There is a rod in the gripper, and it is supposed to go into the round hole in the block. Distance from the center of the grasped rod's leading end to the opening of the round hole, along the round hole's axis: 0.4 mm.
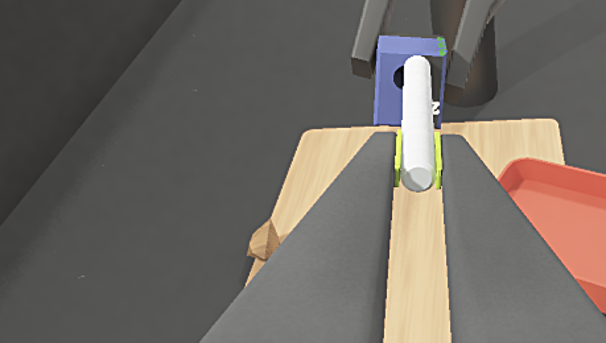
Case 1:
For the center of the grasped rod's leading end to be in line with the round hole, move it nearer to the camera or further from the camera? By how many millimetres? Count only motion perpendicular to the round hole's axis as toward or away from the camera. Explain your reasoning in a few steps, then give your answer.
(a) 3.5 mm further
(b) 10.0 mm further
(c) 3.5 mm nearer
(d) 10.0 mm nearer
Tip at (417, 66), round hole at (406, 77)
Gap along the axis ≈ 0.4 mm
Pushed straight in, it lands at (417, 66)
Its miss has a component of 11.3 px nearer to the camera
Scale that way ≈ 3.19 px/mm
Offset = 11.3 / 3.19 = 3.5 mm
Final answer: a
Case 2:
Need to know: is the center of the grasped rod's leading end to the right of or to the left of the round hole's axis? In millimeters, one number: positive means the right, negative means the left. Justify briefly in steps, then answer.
Tip at (417, 66), round hole at (406, 77)
Gap along the axis ≈ 0.4 mm
Pushed straight in, it lands at (417, 66)
Its miss has a component of 11.0 px to the right
Scale that way ≈ 3.35 px/mm
Offset = 11.0 / 3.35 = 3.3 mm
Final answer: 3.3
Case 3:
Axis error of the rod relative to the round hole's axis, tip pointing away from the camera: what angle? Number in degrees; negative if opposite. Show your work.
If it were straight, the rod would be seen about 17° from end-on
It's seen about 21° from end-on
Its rear end leans 21 - 17 = 4° further from the camera, so its tip points nearer to the camera
Final answer: -4
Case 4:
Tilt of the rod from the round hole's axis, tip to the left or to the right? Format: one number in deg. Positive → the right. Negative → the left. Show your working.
Tip at (417, 66)
50 mm back along its center line: (417, 143)
If it were straight, that would be at (420, 129)
The difference has a component of 2.9 px to the left
At about 4.33 px/mm, that's 2.9 / 4.33 = 0.7 mm
Its rear end leans asin(0.7 / 50) = 1° that way, so its tip points to the right
Final answer: 1
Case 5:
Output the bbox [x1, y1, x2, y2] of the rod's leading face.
[407, 57, 426, 75]
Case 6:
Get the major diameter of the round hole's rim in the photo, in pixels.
27 px
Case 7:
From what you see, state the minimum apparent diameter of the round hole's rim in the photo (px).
25 px
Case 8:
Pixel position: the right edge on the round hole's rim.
(419, 77)
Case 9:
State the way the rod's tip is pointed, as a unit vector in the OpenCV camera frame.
[0.01, -0.35, 0.94]
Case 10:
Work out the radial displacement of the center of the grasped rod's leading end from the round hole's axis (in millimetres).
4.8 mm
